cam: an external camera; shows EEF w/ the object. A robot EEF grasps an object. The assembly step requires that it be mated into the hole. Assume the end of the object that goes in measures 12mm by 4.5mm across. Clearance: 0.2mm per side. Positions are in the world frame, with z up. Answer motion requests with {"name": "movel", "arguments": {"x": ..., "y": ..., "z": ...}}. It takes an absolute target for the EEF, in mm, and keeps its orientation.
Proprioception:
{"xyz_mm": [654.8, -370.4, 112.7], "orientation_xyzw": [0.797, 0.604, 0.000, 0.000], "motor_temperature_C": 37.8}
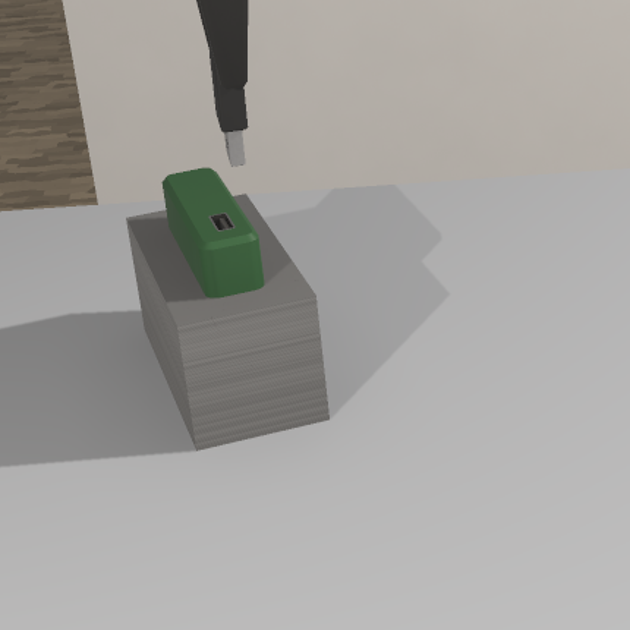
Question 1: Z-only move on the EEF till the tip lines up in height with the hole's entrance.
{"name": "movel", "arguments": {"x": 654.8, "y": -370.4, "z": 90.0}}
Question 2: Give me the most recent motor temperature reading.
37.8 C
